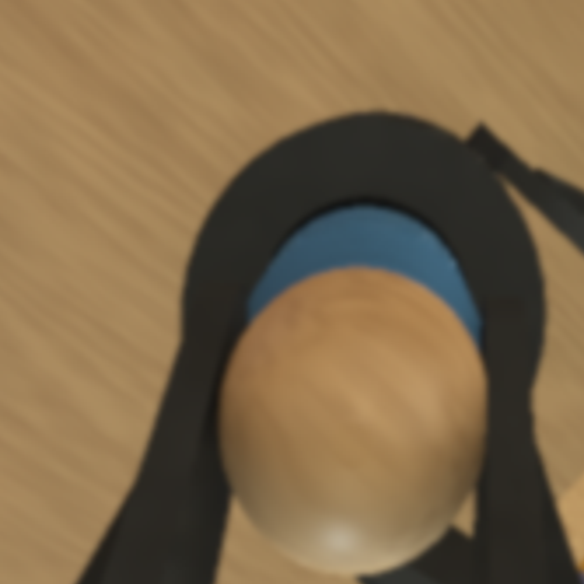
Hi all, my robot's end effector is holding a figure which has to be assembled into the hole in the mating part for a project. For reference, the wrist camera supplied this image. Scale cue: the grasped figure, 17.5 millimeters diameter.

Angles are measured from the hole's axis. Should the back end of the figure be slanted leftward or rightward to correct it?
It should be slanted leftward.

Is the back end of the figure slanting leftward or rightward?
It slants rightward.

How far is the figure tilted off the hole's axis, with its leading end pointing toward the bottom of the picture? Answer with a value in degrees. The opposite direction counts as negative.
0
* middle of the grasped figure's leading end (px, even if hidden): [362, 322]
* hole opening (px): [363, 309]
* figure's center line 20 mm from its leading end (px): [358, 369]
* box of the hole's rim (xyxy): [258, 196, 468, 427]
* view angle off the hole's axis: 8°
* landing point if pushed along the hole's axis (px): [366, 310]
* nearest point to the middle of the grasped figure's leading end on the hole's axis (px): [359, 322]
